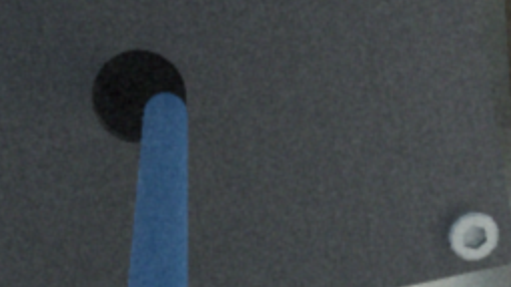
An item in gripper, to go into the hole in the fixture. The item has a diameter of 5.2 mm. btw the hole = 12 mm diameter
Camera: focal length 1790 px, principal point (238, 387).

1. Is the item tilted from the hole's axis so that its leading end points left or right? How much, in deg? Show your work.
Leading end at (165, 114)
50 mm back along its center line: (160, 235)
If it were straight, that would be at (171, 236)
The difference has a component of 11.3 px left
At about 10.42 px/mm, that's 11.3 / 10.42 = 1.1 mm
Its rear end leans asin(1.1 / 50) = 1° that way, so its leading end points right
So: 1° right
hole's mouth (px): (139, 97)
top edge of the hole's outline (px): (138, 49)
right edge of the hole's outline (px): (186, 96)
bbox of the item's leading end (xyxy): [144, 93, 186, 135]
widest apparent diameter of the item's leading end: 43 px
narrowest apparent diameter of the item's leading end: 42 px
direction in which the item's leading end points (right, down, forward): [-0.03, -0.37, 0.93]

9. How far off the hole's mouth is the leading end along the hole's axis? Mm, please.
Hard to tell when looking along the axis: about 3 to 27 mm. A look from the side would settle it.
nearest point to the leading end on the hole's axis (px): (138, 110)
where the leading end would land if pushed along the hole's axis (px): (164, 100)
